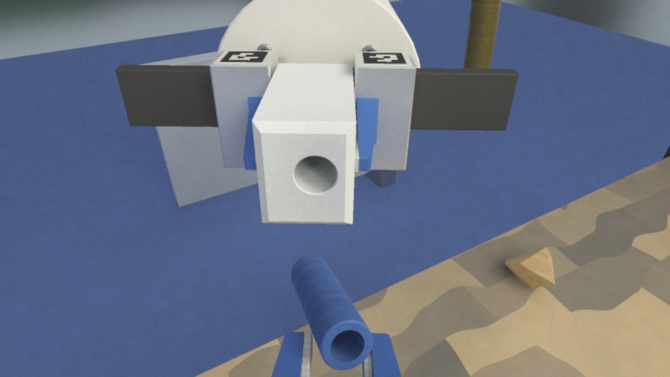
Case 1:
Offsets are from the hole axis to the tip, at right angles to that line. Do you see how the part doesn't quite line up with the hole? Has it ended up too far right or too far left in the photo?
It's ended up too far right.
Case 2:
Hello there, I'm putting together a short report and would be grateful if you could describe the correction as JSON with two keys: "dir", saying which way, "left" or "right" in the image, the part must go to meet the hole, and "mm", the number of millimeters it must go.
{"dir": "left", "mm": 1.0}
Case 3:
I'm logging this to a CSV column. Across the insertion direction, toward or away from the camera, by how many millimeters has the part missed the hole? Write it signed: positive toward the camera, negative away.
-9.5
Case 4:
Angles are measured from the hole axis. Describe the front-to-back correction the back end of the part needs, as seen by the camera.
Leaning away from the camera
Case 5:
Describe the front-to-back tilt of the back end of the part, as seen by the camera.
Leaning toward the camera
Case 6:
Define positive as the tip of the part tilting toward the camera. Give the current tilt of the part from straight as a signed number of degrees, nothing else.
-21
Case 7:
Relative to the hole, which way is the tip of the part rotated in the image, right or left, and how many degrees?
Left, 14 degrees
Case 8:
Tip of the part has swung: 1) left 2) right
1
